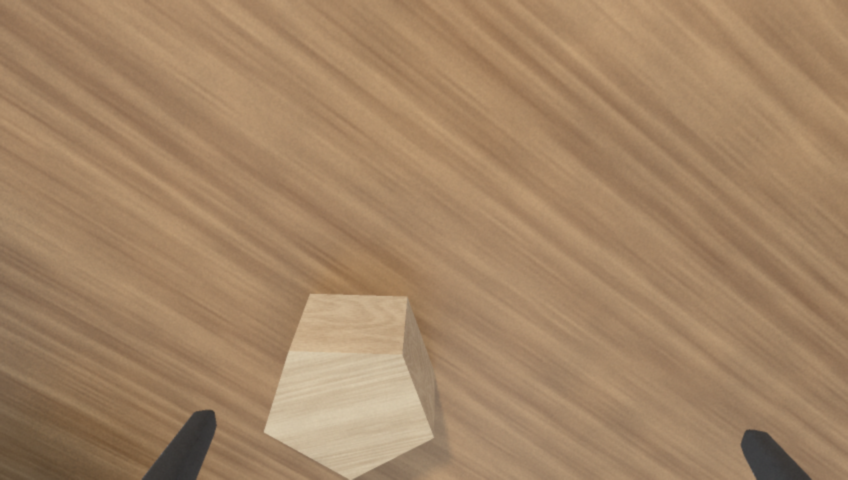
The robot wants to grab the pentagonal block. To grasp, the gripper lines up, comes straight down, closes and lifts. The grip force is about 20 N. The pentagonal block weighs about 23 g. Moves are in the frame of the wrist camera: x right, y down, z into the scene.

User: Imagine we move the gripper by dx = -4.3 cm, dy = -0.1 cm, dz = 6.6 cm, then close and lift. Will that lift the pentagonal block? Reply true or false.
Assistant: true

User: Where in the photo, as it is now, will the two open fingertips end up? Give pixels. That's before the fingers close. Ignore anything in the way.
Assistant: (145, 347) and (469, 358)
